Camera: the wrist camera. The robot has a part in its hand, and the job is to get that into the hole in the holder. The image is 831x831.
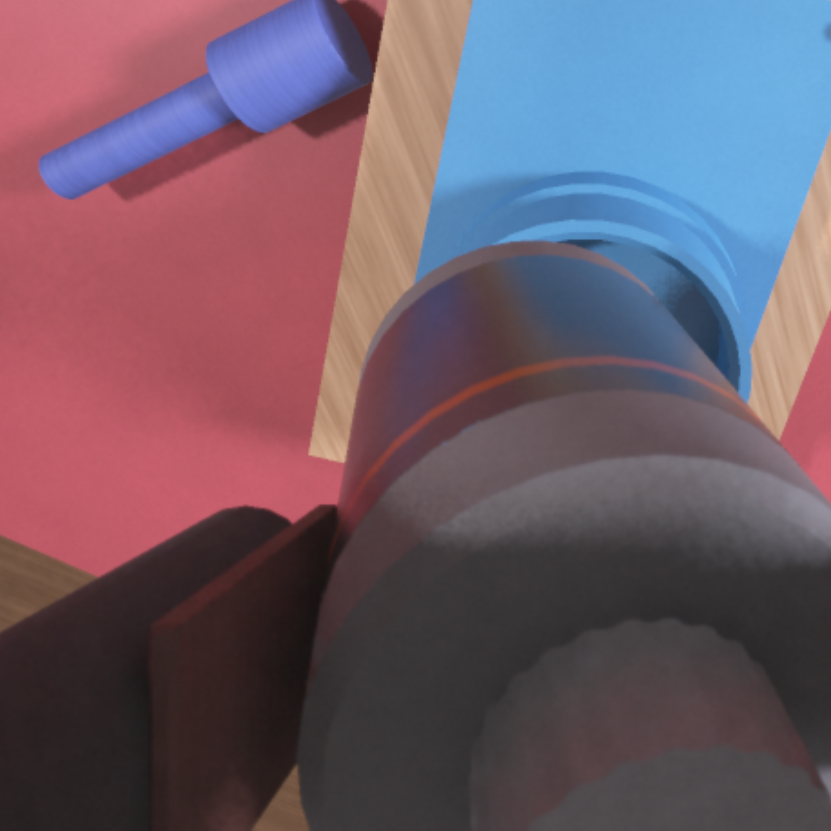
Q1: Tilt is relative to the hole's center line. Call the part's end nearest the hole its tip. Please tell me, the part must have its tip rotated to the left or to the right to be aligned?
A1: To the right.
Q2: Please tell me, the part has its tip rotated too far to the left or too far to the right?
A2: Too far to the left.
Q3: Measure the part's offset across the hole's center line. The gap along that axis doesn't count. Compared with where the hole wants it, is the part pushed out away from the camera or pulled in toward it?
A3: Pulled in
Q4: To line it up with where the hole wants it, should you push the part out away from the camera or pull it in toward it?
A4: Push out
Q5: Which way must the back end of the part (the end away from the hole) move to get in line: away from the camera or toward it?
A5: Away from the camera
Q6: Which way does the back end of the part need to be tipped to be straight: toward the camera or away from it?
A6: The back end needs to be tipped away from the camera.
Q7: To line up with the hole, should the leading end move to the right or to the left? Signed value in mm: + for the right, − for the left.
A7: 9.8
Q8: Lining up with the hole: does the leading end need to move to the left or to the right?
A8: Right
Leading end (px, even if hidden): (526,393)
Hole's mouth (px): (586,379)
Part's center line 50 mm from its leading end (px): (585,598)
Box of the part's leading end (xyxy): [373, 251, 669, 524]
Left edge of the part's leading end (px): (373,386)
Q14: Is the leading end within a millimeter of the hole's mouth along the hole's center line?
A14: No
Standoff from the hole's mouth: 38.4 mm
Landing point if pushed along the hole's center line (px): (546,300)
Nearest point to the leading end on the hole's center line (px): (577,488)
